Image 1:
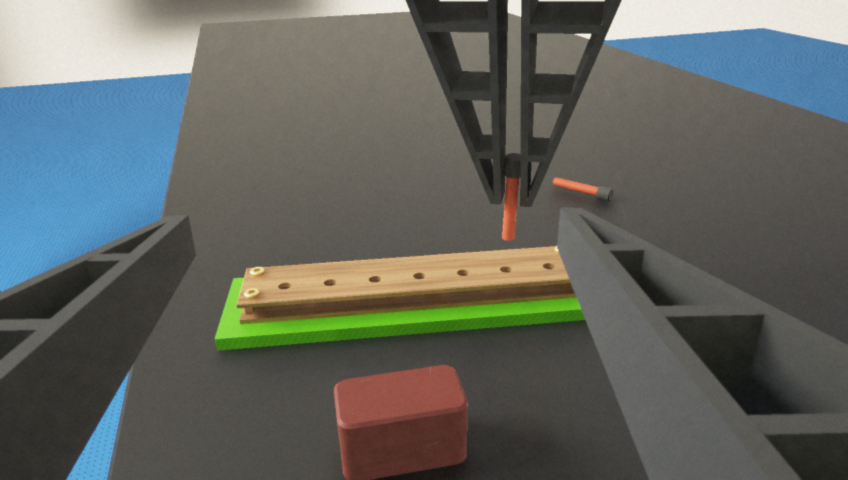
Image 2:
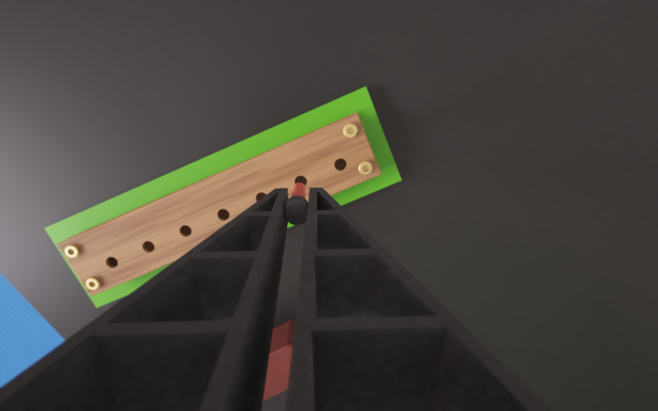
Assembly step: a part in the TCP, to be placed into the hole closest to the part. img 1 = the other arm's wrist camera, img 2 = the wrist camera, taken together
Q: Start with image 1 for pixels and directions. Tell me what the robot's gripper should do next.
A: It's lined up and straight, so guide it straight in.
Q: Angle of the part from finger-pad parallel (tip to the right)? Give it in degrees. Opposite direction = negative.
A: -2
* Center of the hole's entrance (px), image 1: [506, 269]
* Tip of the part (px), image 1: [508, 237]
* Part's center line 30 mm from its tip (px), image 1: [513, 169]
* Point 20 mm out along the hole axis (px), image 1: [508, 227]
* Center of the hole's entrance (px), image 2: [300, 181]
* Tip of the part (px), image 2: [299, 188]
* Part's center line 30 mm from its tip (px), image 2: [296, 208]
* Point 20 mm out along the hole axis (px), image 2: [298, 191]
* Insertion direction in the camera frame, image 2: [-0.03, -0.25, 0.97]
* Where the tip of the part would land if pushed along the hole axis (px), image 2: [301, 181]
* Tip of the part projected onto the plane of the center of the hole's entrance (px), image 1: [506, 269]
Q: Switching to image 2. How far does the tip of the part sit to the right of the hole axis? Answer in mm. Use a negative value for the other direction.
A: 0.2
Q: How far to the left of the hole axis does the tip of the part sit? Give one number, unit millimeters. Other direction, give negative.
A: -0.2
